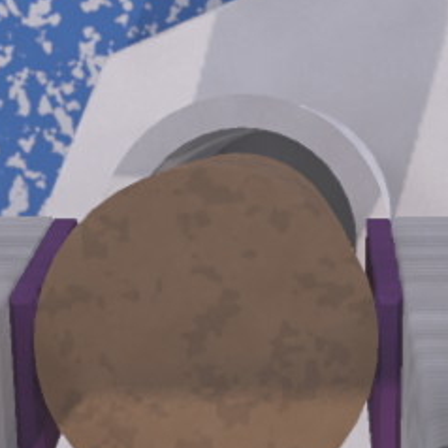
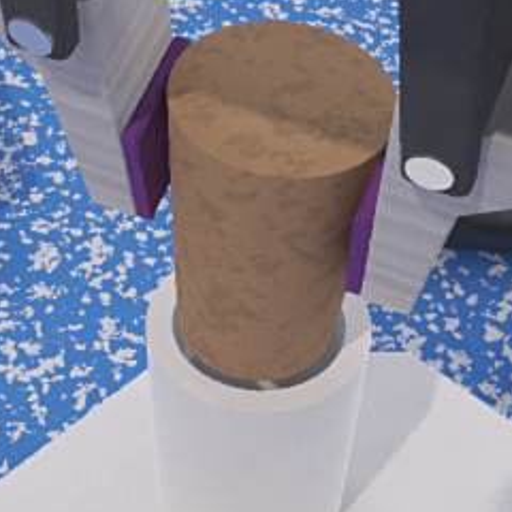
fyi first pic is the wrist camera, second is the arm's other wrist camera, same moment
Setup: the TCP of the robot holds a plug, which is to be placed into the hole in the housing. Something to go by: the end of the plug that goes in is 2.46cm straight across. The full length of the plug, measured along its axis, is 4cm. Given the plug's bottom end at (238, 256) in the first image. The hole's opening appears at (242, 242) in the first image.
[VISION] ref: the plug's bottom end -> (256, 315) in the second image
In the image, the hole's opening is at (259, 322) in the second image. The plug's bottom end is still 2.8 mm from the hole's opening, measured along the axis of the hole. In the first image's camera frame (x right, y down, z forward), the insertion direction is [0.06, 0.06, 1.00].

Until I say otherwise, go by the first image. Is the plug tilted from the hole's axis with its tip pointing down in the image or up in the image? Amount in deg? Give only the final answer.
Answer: 3° up
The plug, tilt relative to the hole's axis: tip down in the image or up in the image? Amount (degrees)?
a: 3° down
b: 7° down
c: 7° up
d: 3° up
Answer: d
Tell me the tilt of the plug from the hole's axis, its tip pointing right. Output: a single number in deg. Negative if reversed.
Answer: -4
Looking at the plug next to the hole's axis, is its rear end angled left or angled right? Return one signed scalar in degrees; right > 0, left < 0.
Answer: 4
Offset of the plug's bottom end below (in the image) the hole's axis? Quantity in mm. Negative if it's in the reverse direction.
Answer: 1
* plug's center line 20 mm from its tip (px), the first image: (225, 290)
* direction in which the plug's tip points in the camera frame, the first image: [0.00, 0.01, 1.00]
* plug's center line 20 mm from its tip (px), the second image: (268, 218)
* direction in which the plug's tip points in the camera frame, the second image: [-0.09, 0.55, 0.83]
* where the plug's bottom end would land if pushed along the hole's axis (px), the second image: (255, 328)
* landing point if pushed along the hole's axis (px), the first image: (241, 254)
